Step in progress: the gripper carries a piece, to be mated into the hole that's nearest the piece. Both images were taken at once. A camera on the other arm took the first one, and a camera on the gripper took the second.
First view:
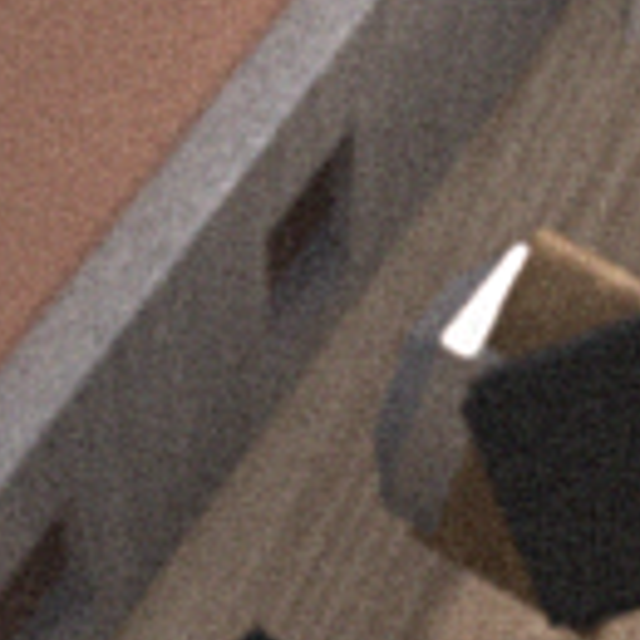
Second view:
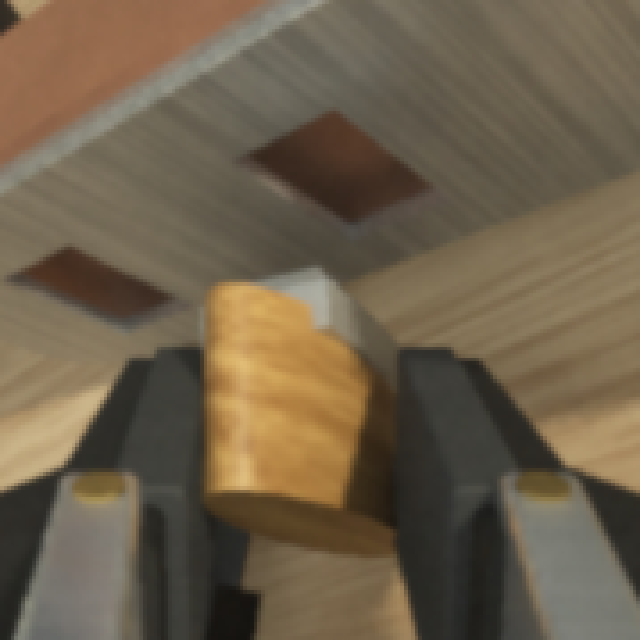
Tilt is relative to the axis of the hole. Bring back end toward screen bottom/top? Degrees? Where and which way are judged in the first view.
Toward screen top, 2.9°
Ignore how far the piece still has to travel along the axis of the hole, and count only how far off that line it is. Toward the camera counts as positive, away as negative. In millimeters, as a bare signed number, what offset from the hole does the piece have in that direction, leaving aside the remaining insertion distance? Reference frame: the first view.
3.6
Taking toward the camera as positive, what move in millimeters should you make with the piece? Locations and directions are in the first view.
-3.6 mm
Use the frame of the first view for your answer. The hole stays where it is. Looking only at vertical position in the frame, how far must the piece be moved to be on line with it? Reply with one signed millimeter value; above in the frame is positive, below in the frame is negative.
+5.2 mm
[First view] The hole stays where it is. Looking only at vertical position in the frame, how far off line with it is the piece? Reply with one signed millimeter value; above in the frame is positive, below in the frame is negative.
-5.2 mm
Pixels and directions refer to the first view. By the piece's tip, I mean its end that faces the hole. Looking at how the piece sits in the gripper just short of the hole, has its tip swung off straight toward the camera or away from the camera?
Its tip has swung 3.2° toward the camera.
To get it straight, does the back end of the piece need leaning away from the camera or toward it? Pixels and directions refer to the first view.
Toward the camera
